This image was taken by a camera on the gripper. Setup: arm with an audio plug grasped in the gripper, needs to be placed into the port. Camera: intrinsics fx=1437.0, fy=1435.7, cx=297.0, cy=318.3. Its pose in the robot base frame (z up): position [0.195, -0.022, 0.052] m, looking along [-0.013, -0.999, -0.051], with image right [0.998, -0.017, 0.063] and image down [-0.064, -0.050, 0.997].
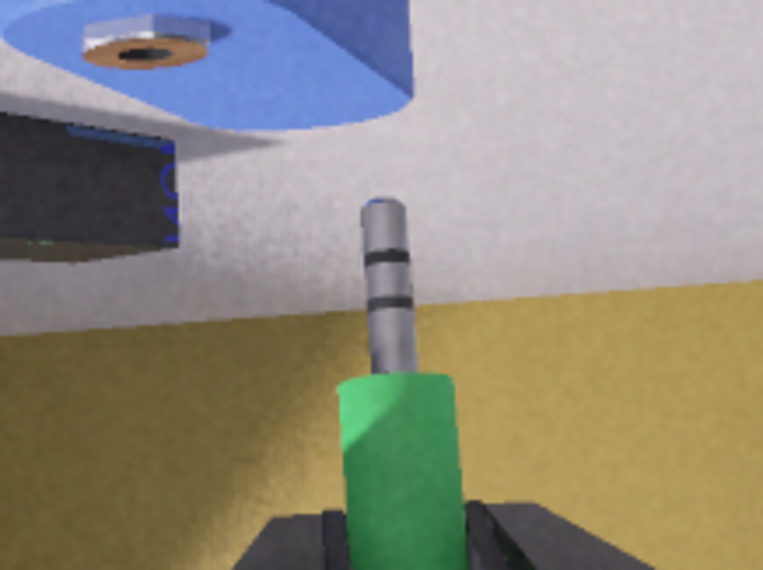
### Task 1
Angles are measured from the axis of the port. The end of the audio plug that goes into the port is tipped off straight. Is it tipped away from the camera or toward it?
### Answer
away
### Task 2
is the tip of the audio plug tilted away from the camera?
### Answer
yes
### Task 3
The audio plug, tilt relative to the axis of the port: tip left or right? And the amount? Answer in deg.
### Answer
right, 1°
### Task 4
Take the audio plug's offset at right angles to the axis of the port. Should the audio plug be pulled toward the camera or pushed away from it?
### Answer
pulled
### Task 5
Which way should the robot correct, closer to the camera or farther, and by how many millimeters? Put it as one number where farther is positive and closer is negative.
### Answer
-5 mm
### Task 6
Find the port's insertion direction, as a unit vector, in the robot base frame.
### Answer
[0.00, 0.00, -1.00]
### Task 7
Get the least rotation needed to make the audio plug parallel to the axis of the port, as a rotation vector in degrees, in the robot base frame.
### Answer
[10, 0, 0]
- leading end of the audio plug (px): (382, 202)
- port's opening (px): (145, 54)
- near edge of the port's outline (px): (143, 47)
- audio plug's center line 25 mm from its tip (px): (406, 534)
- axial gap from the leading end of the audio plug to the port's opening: 11 mm
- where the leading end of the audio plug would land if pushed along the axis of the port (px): (373, 57)
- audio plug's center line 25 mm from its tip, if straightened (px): (404, 533)
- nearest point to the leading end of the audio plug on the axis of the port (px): (154, 206)
